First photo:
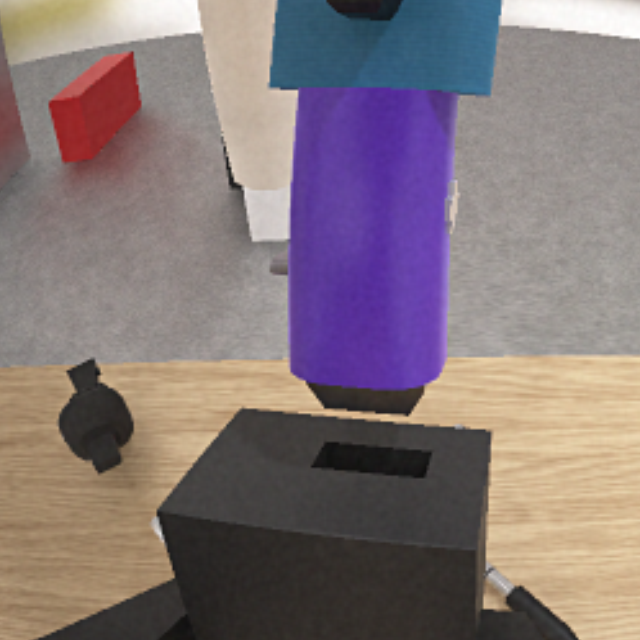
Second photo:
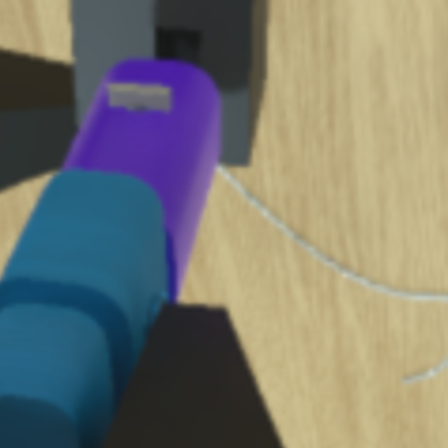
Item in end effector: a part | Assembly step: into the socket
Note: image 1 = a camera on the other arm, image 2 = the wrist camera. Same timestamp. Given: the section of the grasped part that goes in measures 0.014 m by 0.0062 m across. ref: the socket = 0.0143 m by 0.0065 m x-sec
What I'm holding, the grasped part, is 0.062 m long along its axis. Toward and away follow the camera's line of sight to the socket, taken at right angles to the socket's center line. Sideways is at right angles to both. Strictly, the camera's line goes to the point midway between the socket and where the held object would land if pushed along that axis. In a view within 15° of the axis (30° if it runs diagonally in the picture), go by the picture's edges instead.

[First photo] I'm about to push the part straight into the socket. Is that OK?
Yes. It's lined up and straight, so push it straight in.
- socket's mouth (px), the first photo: (372, 459)
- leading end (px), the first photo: (370, 403)
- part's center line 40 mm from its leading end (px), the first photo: (384, 49)
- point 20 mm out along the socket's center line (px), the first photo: (369, 303)
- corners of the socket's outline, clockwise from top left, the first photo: (325, 441), (432, 451), (424, 478), (310, 467)
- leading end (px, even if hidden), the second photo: (168, 101)
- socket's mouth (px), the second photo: (177, 75)
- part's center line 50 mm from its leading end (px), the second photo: (75, 362)
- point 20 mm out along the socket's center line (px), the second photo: (150, 148)
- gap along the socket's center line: 7.6 mm
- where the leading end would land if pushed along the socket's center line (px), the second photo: (177, 75)
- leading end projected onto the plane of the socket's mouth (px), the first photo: (372, 459)
